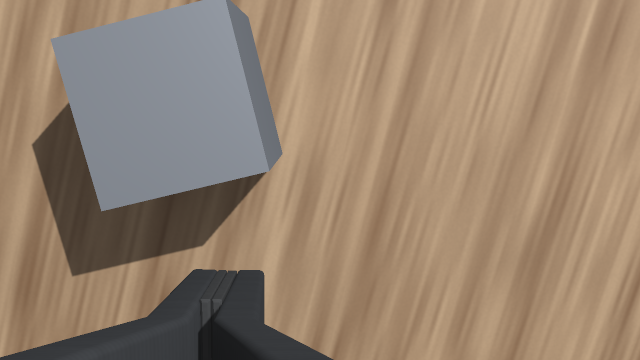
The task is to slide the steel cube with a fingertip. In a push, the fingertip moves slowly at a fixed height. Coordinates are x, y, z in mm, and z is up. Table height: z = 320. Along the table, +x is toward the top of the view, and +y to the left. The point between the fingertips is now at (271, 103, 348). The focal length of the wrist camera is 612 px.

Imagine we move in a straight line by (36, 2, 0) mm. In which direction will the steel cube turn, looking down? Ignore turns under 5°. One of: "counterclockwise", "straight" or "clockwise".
counterclockwise

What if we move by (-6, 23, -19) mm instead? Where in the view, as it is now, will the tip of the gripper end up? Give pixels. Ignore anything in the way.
(149, 314)
